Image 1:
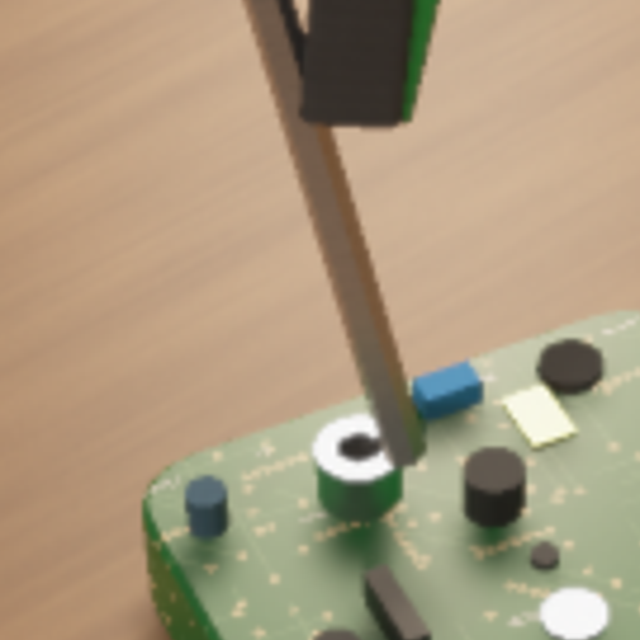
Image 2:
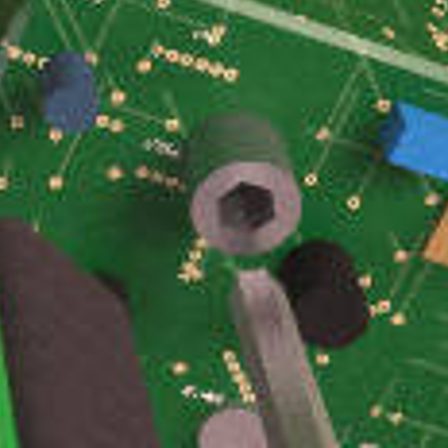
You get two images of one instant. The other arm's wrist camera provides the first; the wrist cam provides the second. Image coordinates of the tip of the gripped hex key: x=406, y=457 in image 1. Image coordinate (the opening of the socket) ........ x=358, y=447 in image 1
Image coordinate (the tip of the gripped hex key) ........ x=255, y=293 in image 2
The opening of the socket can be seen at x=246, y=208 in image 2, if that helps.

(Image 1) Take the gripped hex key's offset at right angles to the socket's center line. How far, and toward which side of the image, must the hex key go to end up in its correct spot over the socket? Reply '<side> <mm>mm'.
left 5.0mm
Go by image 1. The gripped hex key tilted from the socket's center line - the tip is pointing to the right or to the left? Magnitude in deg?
13.1° right
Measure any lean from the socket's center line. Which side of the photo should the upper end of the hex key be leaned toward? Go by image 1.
The right.
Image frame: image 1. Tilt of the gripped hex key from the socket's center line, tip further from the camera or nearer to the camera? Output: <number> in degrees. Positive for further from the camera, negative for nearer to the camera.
-8.9
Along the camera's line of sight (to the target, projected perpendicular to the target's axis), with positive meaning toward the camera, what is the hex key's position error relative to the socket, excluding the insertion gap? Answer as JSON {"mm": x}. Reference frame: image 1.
{"mm": 4.1}
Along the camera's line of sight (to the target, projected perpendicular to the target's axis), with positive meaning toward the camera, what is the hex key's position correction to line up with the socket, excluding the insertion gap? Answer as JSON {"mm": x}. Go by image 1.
{"mm": -4.1}
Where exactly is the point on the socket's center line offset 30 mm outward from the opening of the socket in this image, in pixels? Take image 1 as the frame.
x=352, y=230
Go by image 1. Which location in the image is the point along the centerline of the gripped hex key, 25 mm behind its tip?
x=347, y=260
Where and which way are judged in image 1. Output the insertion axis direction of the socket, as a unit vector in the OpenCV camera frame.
[0.08, 0.60, 0.79]
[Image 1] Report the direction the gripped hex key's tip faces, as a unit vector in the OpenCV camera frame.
[0.30, 0.70, 0.65]
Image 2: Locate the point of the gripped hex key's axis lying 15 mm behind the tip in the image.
x=285, y=390
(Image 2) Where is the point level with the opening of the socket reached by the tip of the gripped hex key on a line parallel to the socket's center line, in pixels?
x=250, y=272
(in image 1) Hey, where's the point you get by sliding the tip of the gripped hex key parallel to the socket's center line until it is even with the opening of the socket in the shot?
x=406, y=473
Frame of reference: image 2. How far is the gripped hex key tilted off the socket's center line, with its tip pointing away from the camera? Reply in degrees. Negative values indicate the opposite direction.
15.8
